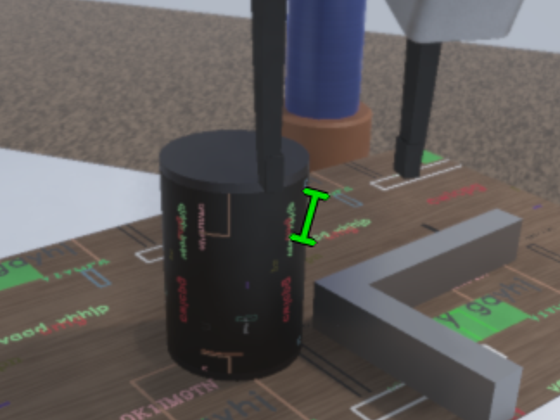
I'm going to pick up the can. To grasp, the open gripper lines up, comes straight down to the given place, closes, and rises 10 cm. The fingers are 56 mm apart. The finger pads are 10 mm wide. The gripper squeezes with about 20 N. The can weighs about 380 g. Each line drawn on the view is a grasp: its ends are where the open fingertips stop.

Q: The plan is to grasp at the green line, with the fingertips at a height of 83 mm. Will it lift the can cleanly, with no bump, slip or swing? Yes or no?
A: No
